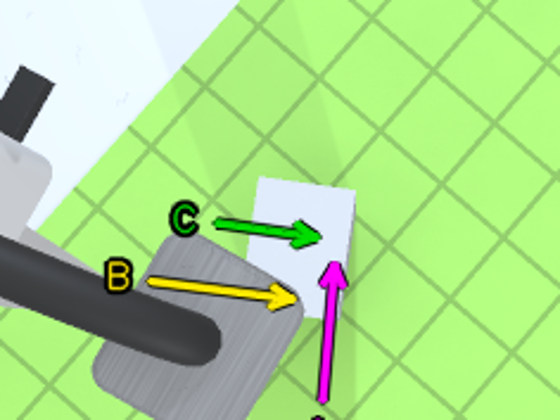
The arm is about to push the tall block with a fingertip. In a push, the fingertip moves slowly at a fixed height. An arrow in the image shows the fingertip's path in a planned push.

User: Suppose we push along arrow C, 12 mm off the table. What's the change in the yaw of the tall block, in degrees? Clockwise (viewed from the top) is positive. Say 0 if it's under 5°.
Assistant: 38

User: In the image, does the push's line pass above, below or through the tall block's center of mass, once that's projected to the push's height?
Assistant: Above it

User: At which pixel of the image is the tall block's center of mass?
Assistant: [303, 254]
